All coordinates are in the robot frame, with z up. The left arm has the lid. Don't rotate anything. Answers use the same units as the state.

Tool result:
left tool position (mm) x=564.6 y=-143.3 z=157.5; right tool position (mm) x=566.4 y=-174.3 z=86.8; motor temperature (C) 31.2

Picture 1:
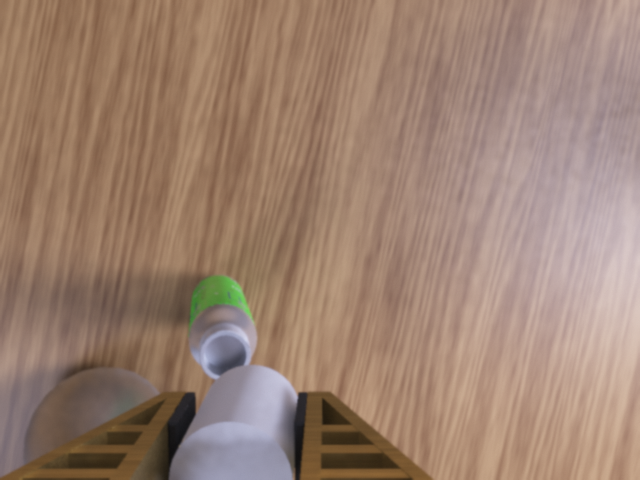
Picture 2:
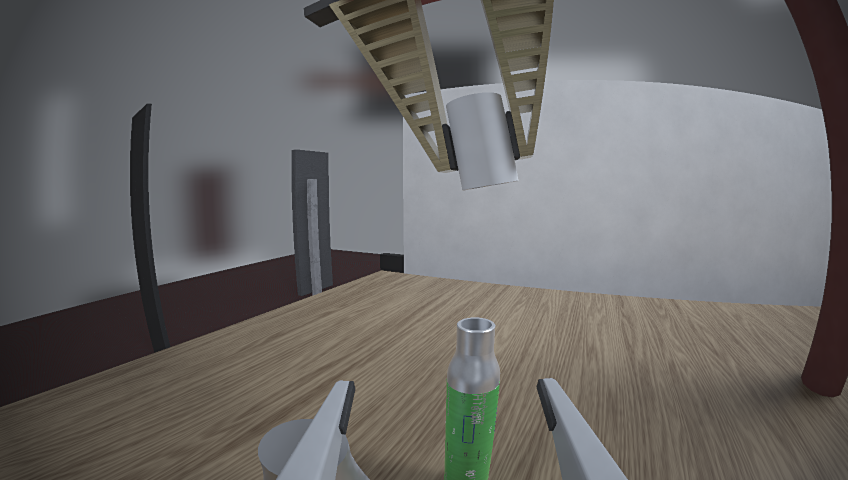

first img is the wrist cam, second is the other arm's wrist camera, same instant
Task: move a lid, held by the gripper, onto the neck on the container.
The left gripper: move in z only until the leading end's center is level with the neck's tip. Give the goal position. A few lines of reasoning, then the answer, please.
Now at x=564.6 y=-143.3 z=157.5
Move by x=0.0 y=0.0 z=-52.0
x: 564.6 + 0.0 = 564.6
y: -143.3 + 0.0 = -143.3
z: 157.5 - 52.0 = 105.5
Answer: x=564.6 y=-143.3 z=105.5

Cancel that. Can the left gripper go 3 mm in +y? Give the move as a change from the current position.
x=0.0 y=3.0 z=0.0

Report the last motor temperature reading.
31.2 C
